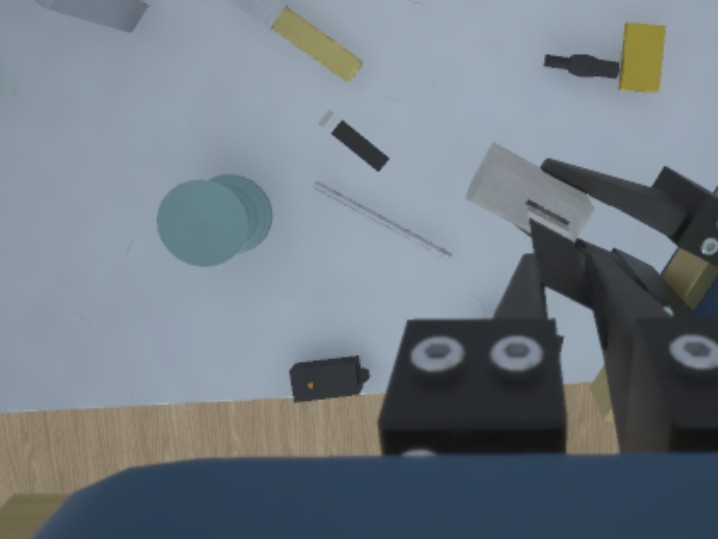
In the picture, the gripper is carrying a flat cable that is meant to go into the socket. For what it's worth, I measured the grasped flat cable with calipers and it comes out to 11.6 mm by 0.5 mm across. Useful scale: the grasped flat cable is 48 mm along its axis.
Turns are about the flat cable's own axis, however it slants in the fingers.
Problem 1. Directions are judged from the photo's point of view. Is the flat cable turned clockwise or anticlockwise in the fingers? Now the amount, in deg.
Clockwise, 29°

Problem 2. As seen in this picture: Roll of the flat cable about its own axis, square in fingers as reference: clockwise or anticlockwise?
Clockwise

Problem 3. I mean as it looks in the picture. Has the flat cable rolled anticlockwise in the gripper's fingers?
No
